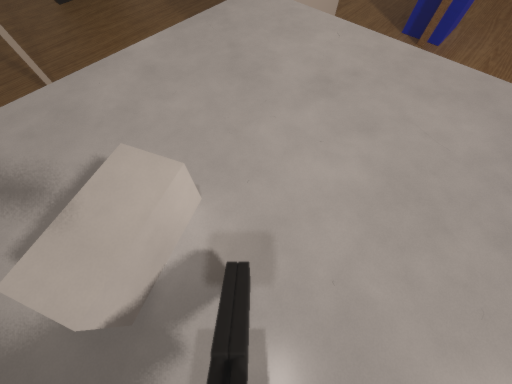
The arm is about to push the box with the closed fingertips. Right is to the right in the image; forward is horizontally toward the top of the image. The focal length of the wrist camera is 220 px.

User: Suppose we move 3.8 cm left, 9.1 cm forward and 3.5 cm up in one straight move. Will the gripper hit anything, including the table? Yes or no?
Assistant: Yes

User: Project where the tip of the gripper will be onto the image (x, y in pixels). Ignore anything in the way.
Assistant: [174, 100]

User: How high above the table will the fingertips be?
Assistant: 4.8 cm
